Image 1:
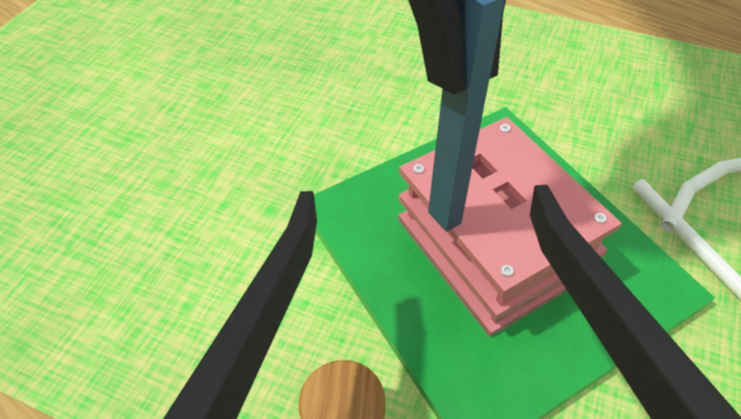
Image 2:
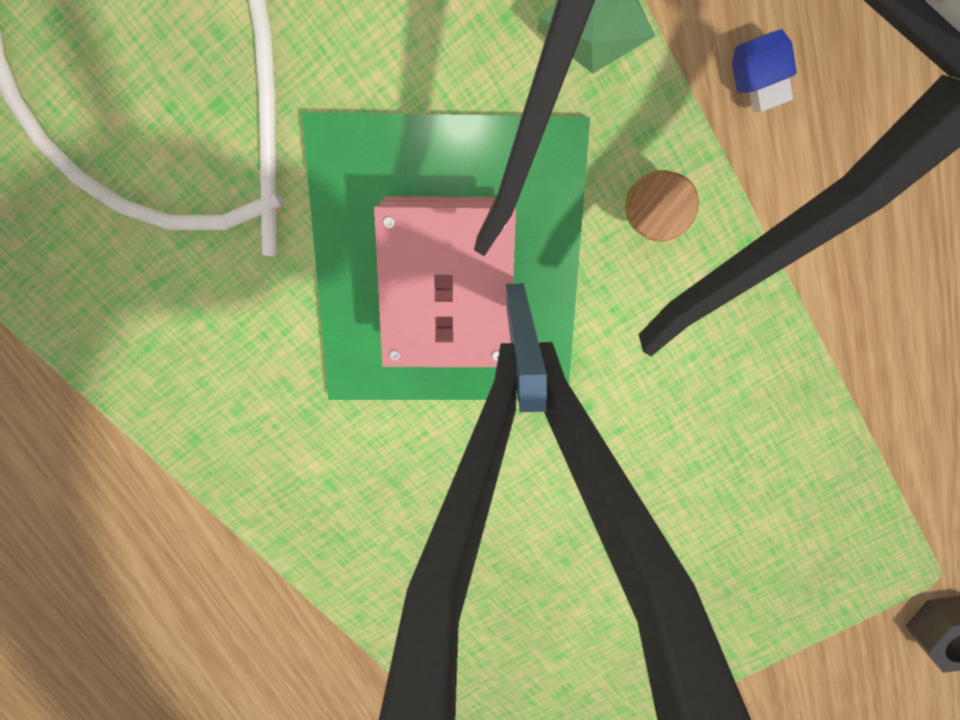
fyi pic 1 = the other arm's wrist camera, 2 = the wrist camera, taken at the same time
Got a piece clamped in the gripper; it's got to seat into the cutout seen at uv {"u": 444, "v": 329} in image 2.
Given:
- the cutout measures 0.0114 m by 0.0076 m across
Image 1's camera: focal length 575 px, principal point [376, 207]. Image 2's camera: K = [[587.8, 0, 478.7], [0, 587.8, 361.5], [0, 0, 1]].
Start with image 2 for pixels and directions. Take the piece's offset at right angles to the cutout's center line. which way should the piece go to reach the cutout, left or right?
left

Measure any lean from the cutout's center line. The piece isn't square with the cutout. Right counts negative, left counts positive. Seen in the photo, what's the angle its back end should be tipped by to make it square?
-2°

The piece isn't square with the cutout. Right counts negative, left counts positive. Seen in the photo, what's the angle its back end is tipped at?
2°

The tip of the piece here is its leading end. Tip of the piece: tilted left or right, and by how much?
Right by 2°

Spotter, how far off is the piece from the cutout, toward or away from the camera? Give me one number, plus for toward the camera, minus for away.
+12 mm
